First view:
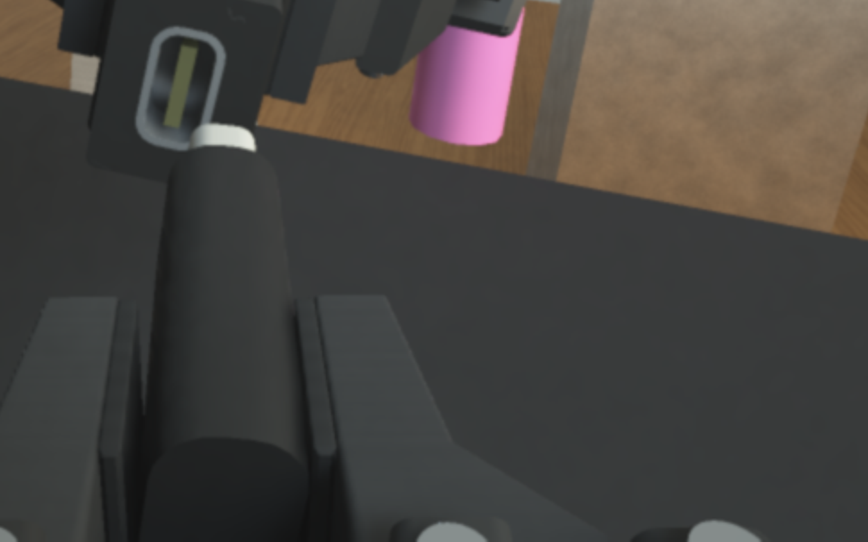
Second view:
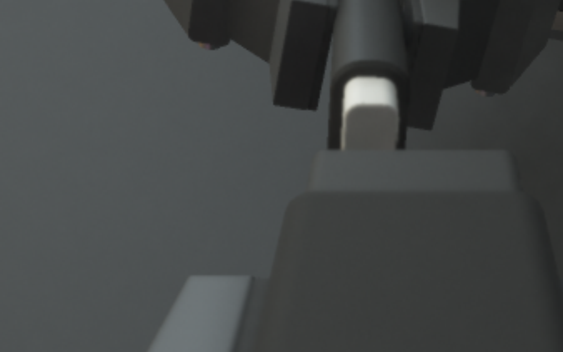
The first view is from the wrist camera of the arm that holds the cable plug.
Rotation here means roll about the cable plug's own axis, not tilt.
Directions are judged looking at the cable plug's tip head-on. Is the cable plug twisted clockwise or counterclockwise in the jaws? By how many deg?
counterclockwise, 8 degrees
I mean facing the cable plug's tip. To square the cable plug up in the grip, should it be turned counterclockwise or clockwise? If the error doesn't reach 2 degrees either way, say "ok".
clockwise
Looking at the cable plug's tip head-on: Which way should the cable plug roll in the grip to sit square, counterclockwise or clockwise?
clockwise
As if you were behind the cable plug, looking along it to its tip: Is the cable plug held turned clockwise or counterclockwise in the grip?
clockwise
